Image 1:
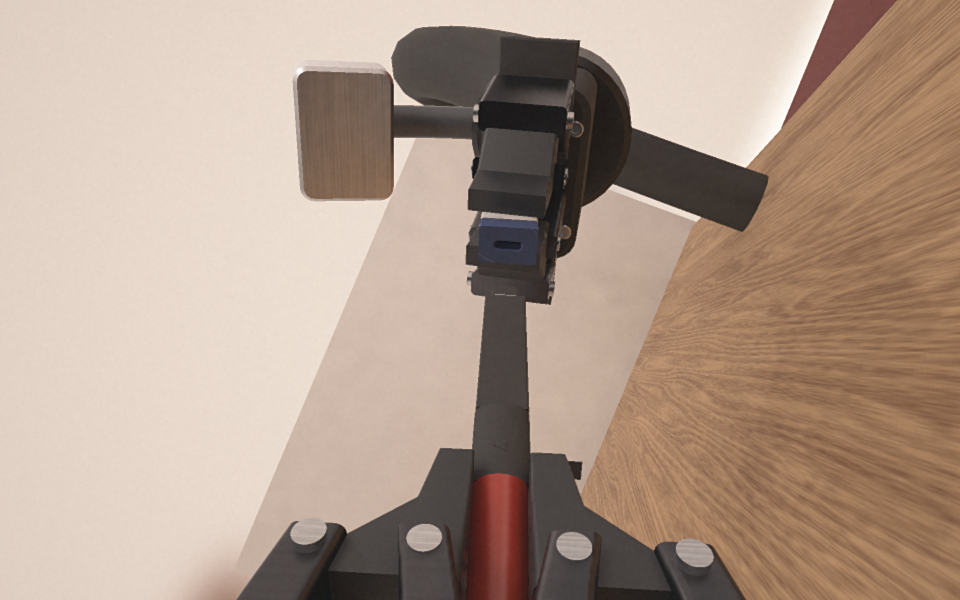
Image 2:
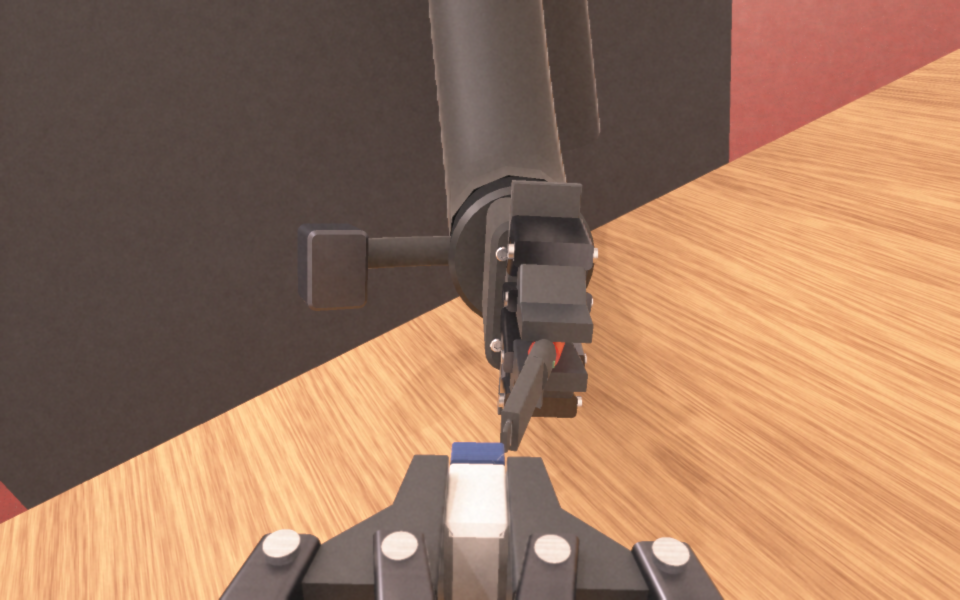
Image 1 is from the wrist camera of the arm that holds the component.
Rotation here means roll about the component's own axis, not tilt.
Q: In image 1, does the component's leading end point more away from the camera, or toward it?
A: Away
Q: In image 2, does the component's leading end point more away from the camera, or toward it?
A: Toward
